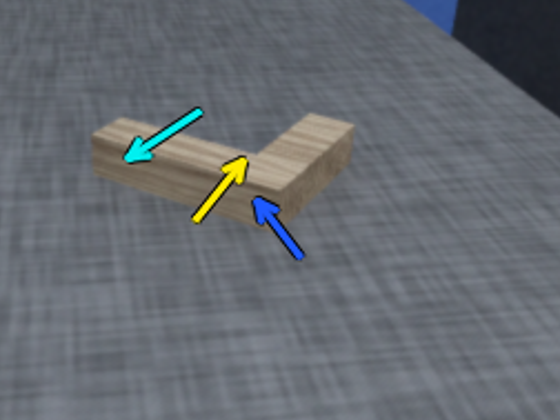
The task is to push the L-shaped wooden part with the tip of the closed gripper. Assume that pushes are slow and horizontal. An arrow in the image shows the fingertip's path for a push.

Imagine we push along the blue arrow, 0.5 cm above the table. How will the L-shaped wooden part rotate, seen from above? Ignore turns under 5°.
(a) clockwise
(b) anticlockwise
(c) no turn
c
